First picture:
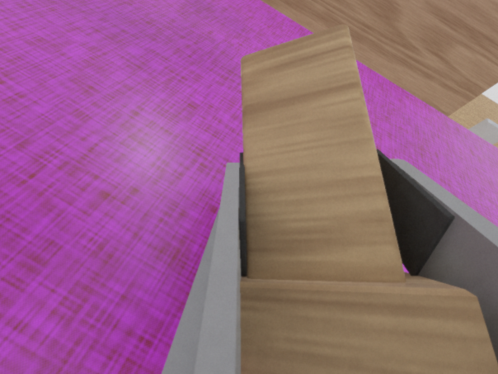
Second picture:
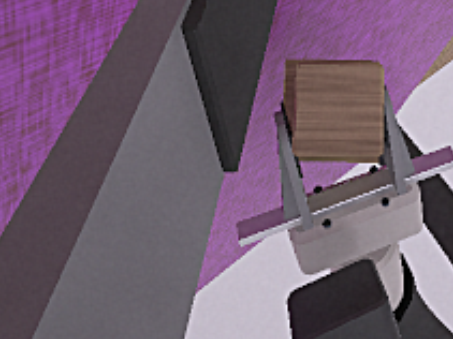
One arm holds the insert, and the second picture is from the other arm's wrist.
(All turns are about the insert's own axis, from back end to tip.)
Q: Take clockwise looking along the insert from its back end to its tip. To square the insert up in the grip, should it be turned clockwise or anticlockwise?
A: clockwise

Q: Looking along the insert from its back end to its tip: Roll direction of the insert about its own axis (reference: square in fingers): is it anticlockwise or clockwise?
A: anticlockwise
